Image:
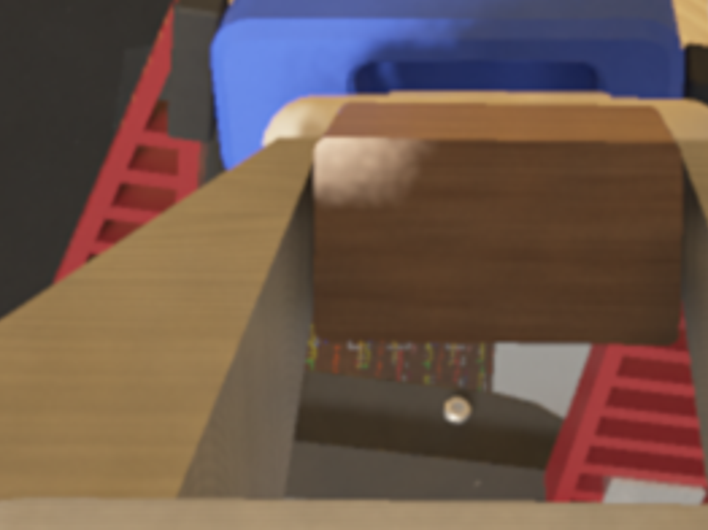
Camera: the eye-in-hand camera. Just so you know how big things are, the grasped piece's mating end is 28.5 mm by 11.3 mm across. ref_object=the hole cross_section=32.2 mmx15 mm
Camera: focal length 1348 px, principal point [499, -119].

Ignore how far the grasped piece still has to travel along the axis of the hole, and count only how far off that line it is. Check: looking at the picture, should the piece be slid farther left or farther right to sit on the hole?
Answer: Farther left

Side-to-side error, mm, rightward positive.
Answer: 3.2 mm

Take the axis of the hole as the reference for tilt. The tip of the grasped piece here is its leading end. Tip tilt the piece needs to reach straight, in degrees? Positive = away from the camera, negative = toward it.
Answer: -21°

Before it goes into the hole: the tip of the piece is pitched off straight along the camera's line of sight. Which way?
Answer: Away from the lens

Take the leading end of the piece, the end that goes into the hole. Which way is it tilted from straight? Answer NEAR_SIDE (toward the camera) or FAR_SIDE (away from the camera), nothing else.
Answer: FAR_SIDE

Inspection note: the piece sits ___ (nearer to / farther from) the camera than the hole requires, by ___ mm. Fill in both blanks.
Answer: Nearer to, 1.7 mm

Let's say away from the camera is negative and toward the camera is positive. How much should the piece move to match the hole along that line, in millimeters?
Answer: -1.7 mm
